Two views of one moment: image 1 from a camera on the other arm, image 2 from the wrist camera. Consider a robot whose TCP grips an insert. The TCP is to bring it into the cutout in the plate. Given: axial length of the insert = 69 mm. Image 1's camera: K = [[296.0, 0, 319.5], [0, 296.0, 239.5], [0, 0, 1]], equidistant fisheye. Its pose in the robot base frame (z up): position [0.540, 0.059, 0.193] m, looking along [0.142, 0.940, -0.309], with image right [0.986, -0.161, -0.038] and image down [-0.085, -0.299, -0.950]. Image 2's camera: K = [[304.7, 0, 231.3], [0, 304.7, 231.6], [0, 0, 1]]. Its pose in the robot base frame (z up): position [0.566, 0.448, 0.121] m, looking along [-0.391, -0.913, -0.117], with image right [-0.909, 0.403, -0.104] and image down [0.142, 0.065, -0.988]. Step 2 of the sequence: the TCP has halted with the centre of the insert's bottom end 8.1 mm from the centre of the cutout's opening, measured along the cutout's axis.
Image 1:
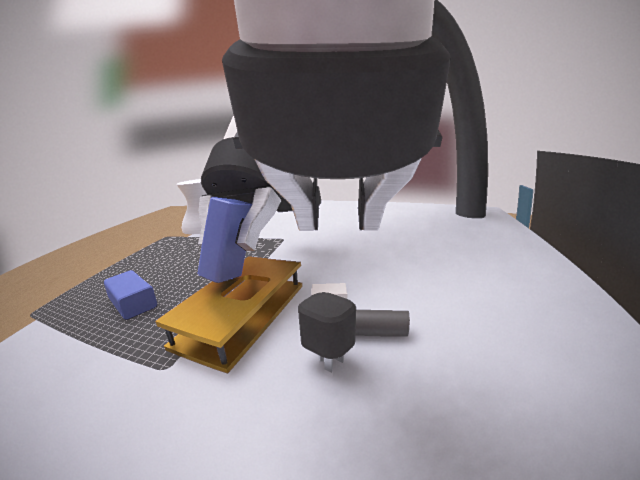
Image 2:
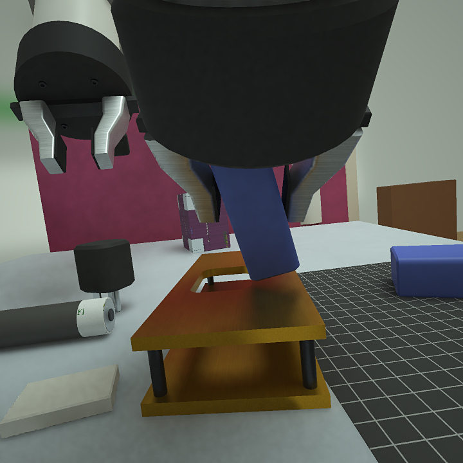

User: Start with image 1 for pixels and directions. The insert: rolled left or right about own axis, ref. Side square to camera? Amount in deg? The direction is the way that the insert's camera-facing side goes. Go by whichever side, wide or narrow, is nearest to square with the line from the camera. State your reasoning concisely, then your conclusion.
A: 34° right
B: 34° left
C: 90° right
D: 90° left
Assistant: Across its tip, its midline runs from (210, 271) to (229, 279)
Square to the camera, that would run from (207, 273) to (232, 277)
So it's rolled about 34° left
Answer: B
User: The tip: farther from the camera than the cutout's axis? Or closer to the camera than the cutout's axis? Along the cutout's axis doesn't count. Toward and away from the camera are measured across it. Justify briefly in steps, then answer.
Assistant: Image 1: tip at (220, 275), cutout at (246, 286)
Image 2: tip at (271, 258), cutout at (224, 277)
Let g be the gap along the axis, d the offset away from image 1's camera, and s the offset to the right in image 1
s ≈ -22.1 mm
In image 1 it looks 13.3 mm out along the axis: 0.9 g + 0.43 d + 0.02 s = 13.3
In image 2 it looks 7.5 mm out along the axis: 0.97 g - 0.22 d - 0.13 s = 7.5
Solving: g = 8.1 mm, d = 14.9 mm
Answer: Farther
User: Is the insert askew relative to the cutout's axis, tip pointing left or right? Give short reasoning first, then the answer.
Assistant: Tip at (220, 275)
50 mm back along its center line: (229, 222)
If it were straight, that would be at (211, 222)
The difference has a component of 17.7 px right
At about 1.13 px/mm, that's 17.7 / 1.13 = 15.7 mm
Its rear end leans asin(15.7 / 50) = 18° that way, so its tip points left
Answer: Left
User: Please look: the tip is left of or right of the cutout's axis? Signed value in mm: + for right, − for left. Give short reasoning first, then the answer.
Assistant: Tip at (220, 275), cutout at (246, 286)
Gap along the axis ≈ 8.1 mm
Pushed straight in, it lands at (221, 283)
Its miss has a component of 24.1 px left
Scale that way ≈ 1.09 px/mm
Offset = 24.1 / 1.09 = 22.1 mm
Answer: -22.1
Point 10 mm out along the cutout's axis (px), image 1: (244, 276)
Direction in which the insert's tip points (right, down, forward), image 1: [-0.23, 0.96, 0.13]
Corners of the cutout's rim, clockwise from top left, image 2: (203, 269), (252, 265), (251, 288), (187, 293)
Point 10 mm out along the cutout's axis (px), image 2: (222, 259)
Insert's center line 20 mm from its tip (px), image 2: (261, 225)
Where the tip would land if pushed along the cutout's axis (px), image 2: (272, 272)
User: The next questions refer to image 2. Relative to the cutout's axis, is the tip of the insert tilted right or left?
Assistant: Right
